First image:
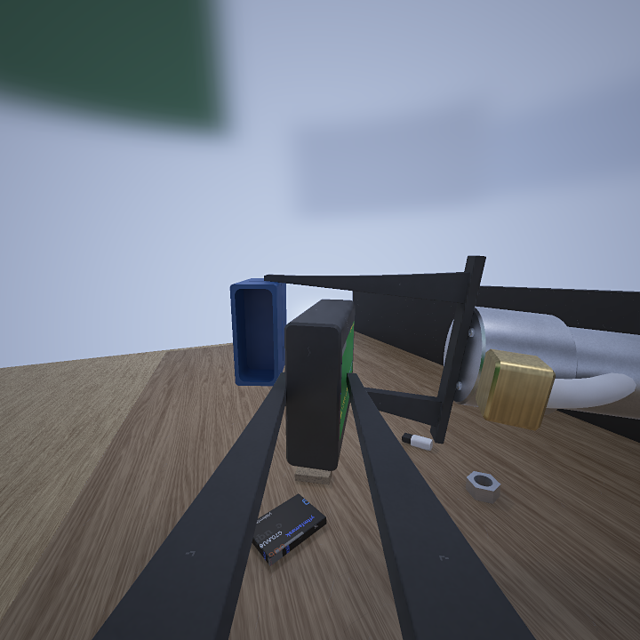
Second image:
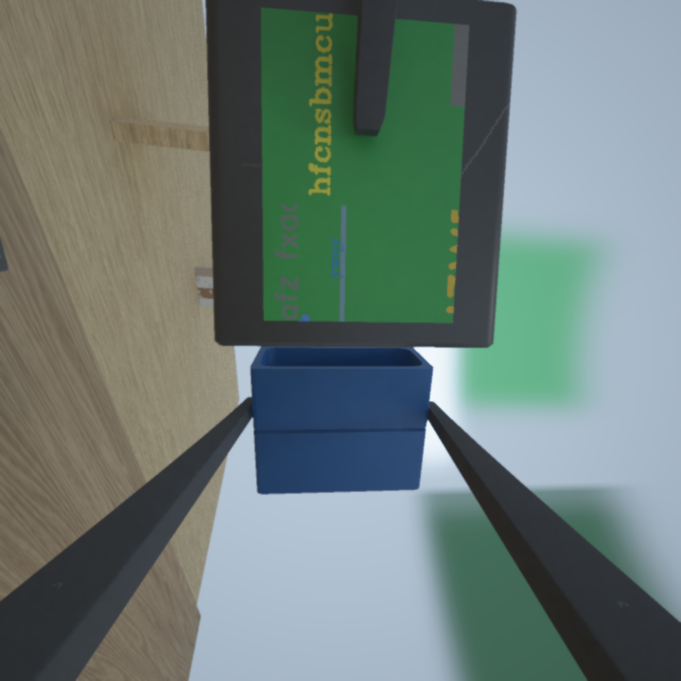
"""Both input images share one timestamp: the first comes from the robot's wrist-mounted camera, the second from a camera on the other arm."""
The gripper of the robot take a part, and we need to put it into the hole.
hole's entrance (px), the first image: (255, 337)
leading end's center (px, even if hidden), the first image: (335, 350)
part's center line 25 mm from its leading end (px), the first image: (328, 365)
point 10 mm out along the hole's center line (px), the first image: (251, 341)
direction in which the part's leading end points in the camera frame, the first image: [0.20, -0.22, 0.95]
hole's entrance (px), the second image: (340, 356)
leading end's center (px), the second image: (353, 343)
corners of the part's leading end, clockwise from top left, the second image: (216, 346), (238, 338), (454, 340), (492, 348)
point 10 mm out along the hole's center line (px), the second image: (341, 330)
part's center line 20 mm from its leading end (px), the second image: (355, 251)
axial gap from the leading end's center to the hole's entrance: 18.9 mm
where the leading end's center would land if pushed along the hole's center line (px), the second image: (350, 418)
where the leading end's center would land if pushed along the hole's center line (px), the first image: (334, 340)
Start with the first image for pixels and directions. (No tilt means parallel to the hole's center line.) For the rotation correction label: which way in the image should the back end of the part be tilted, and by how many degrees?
Right, 10°
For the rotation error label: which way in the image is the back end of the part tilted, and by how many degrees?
Left, 10°
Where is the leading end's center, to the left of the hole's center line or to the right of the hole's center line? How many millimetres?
46.6 mm right
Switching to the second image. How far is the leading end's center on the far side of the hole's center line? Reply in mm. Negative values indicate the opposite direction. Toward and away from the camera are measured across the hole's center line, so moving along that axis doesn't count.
-48.1
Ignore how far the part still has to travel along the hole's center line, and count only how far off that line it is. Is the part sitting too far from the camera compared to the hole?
No
